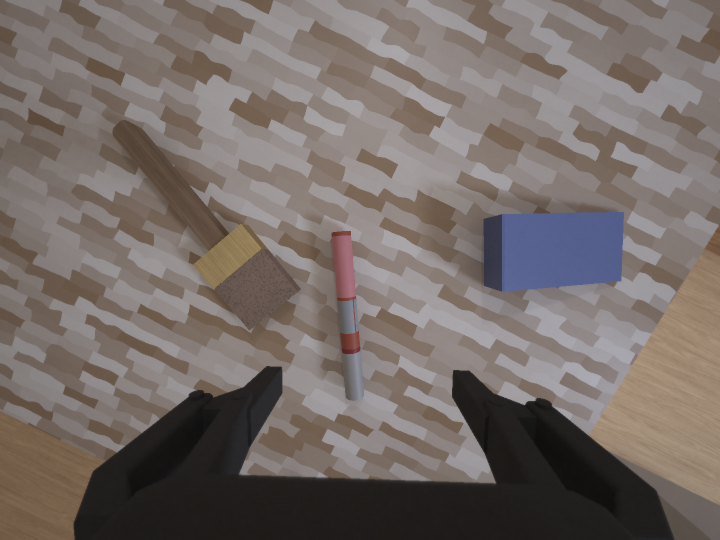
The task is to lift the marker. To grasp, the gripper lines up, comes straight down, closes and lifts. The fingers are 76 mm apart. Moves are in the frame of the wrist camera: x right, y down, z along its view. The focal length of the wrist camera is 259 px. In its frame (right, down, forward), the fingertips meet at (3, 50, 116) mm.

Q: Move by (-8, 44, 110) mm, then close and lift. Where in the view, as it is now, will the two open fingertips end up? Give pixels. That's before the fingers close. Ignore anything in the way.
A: (311, 377) and (398, 379)

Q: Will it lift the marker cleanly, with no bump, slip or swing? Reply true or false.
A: true

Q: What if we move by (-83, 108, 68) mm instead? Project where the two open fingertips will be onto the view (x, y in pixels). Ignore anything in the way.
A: (194, 491) and (300, 495)

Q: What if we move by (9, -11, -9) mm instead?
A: (297, 362) and (483, 365)

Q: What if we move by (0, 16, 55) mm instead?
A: (307, 369) and (422, 371)

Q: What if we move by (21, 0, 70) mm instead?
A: (341, 339) and (447, 341)

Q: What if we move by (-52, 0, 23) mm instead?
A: (198, 362) and (339, 365)

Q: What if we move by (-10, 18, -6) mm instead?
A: (253, 427) and (432, 432)

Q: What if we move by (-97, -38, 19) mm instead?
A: (107, 292) and (250, 293)

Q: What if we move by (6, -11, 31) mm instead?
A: (309, 338) and (444, 340)
